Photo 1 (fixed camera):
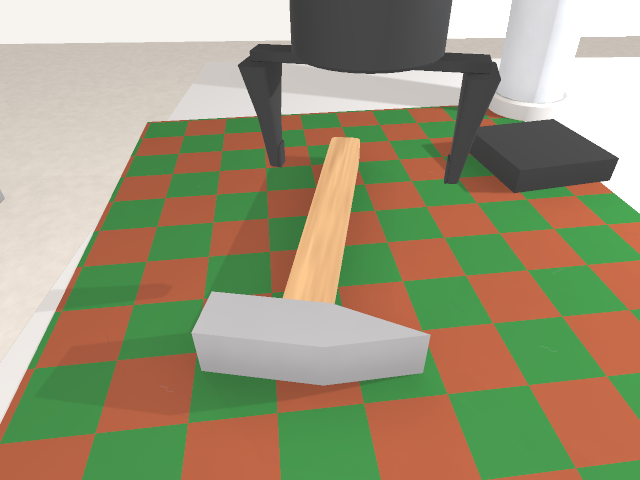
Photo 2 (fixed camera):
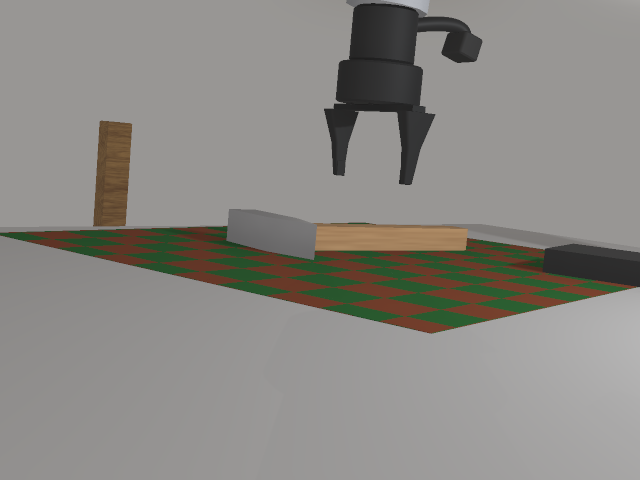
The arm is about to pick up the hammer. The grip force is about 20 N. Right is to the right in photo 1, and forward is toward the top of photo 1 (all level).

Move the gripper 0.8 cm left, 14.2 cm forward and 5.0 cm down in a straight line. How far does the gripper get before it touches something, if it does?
All the way
